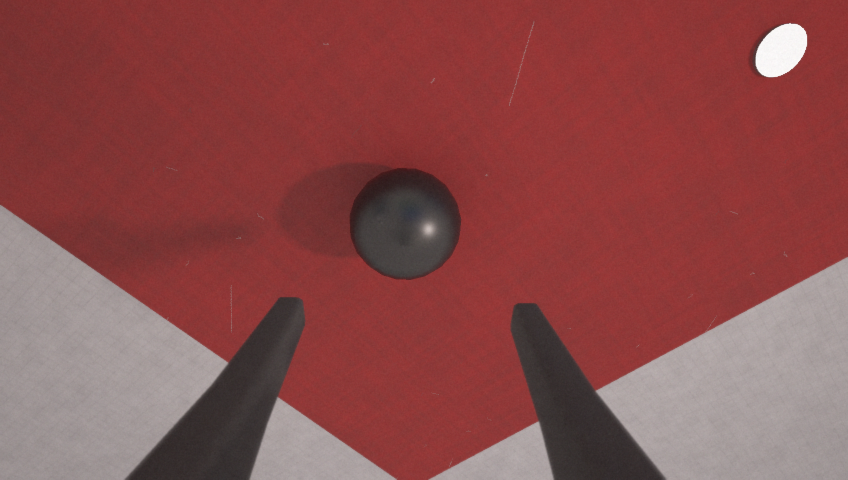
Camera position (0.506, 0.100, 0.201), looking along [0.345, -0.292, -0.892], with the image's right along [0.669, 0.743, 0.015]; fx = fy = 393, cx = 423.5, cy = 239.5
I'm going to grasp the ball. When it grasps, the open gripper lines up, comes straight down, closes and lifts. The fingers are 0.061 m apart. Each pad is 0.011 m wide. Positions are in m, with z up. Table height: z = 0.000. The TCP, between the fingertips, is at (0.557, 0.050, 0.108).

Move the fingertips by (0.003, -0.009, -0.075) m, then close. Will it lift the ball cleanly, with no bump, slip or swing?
Yes.

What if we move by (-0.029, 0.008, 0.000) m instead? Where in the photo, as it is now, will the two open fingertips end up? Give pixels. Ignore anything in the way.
(238, 226) and (472, 234)

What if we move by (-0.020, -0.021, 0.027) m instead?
(145, 382) and (412, 387)
